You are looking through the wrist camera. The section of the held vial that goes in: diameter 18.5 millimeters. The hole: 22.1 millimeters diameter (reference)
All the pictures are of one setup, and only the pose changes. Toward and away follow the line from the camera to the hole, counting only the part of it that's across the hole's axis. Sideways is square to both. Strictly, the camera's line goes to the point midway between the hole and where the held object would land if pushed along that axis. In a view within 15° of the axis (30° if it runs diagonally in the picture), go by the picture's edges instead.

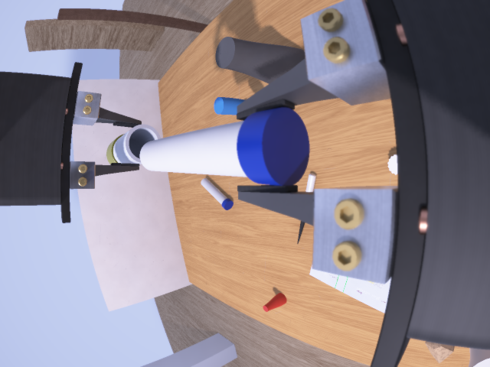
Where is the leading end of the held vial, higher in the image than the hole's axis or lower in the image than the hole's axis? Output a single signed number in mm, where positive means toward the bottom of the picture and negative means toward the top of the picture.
9.8

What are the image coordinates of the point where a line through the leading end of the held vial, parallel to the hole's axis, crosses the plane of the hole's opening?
(143, 158)

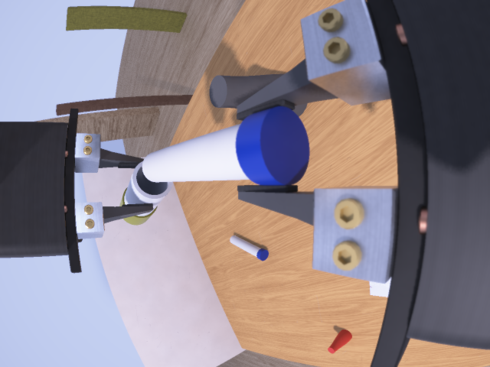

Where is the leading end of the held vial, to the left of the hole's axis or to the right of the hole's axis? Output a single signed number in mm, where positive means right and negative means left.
-1.0

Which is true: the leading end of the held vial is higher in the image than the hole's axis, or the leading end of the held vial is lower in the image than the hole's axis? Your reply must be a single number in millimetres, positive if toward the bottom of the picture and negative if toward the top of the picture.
-4.2

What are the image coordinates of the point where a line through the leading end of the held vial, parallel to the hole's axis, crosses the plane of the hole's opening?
(152, 172)

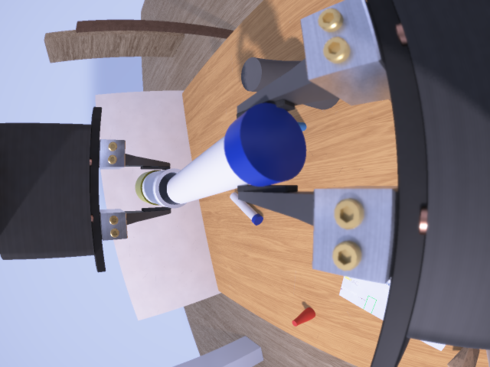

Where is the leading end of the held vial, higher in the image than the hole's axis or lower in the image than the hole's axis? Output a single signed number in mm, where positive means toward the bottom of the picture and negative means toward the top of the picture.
0.4

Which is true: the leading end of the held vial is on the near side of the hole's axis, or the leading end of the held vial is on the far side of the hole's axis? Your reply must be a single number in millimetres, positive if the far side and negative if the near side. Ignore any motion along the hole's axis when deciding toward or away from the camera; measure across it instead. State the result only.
0.7

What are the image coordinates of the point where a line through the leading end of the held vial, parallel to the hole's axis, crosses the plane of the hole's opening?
(175, 189)

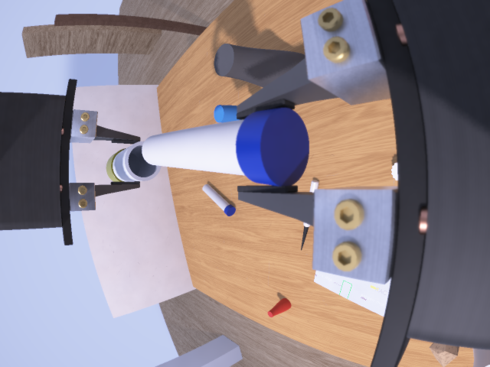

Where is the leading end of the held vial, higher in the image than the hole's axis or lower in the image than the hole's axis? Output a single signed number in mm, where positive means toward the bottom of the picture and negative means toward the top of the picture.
-4.3

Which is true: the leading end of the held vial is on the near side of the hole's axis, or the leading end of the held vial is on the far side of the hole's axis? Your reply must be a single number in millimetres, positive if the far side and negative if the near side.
3.7

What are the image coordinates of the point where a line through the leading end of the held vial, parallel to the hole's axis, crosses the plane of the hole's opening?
(146, 153)

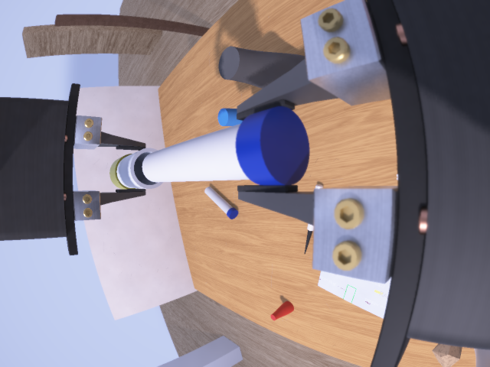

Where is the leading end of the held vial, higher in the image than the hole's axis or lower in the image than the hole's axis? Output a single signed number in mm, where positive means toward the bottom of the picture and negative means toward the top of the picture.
0.0

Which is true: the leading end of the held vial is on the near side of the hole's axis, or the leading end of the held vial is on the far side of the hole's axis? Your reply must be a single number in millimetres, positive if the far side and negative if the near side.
0.0

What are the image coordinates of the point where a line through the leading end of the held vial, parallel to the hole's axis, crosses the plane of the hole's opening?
(149, 168)
